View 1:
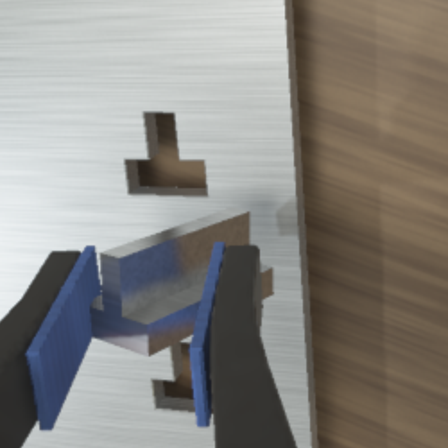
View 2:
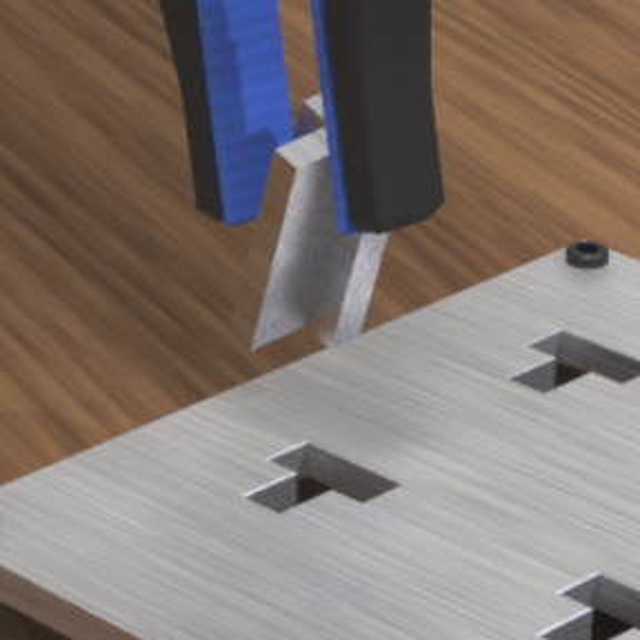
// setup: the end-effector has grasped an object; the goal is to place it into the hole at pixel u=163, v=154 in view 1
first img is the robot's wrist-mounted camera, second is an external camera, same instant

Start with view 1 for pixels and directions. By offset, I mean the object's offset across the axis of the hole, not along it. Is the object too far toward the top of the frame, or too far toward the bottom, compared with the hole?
Too far toward the bottom

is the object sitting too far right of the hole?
yes

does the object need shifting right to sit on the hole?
no

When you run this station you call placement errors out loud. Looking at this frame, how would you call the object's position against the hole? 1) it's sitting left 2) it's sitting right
2

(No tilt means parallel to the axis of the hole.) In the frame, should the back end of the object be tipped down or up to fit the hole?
down

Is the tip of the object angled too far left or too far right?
Too far right
